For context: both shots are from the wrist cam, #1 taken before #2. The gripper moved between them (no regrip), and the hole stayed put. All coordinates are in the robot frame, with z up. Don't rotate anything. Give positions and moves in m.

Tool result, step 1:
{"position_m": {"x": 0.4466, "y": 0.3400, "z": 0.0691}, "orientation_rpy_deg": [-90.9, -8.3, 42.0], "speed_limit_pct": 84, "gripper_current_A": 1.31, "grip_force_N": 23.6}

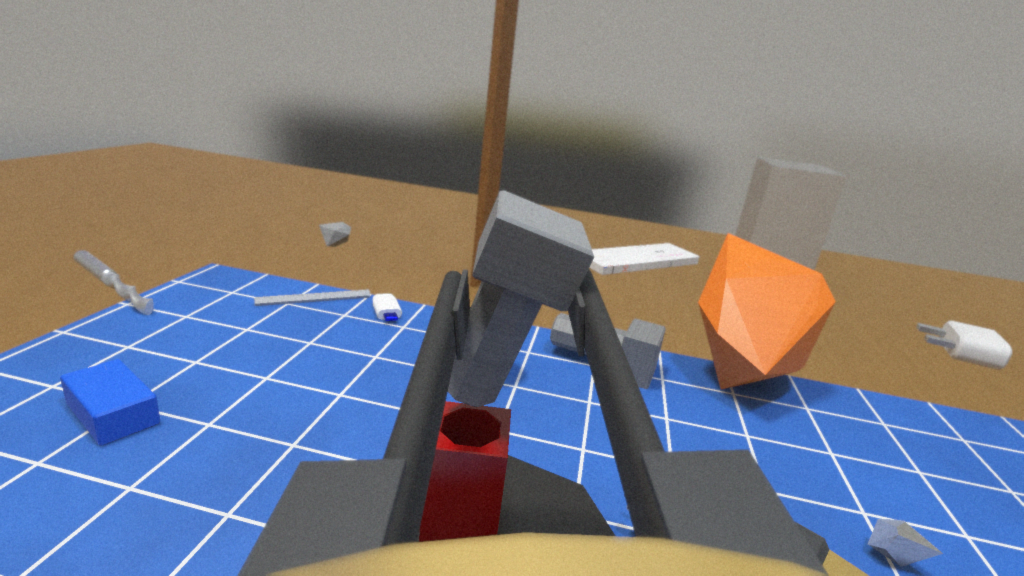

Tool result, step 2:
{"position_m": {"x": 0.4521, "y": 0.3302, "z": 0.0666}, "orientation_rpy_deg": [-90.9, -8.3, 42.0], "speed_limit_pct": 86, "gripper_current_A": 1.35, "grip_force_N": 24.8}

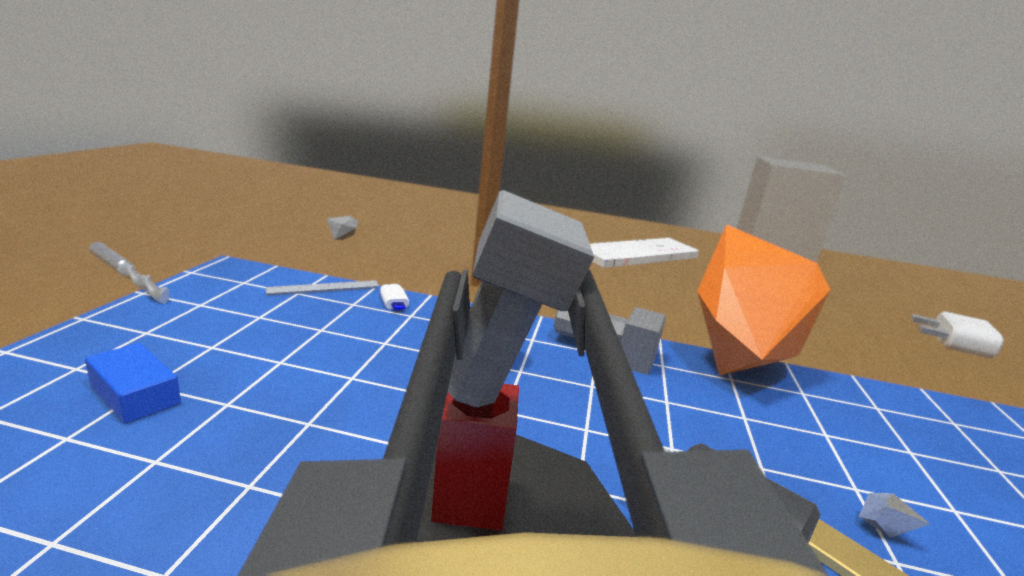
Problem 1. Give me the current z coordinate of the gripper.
0.0666 m

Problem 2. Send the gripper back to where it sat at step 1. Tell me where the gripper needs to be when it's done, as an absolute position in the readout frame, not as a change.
{"x": 0.4466, "y": 0.3400, "z": 0.0691}

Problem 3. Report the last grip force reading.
24.8 N

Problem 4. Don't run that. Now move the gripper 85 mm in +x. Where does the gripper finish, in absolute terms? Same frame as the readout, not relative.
{"x": 0.5371, "y": 0.3302, "z": 0.0666}
